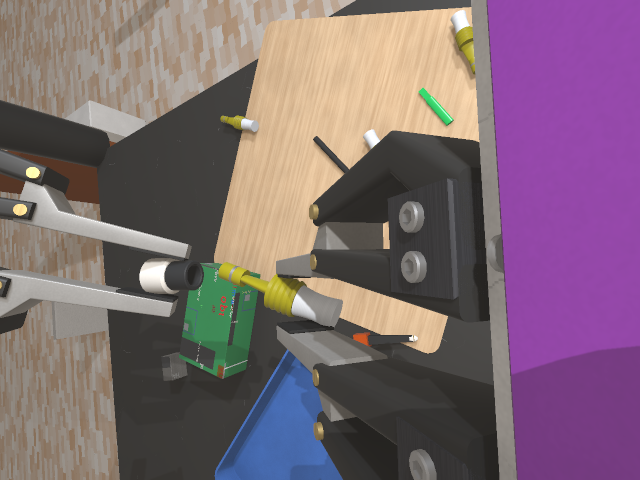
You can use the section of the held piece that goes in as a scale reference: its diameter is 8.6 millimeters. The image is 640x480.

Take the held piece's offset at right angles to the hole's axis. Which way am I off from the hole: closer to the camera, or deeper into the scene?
Deeper into the scene.

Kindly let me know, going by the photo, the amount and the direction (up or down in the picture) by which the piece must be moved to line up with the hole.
Down, 2 mm

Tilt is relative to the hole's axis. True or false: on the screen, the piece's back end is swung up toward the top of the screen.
False

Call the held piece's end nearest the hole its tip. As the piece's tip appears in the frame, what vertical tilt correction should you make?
Tip tilted down
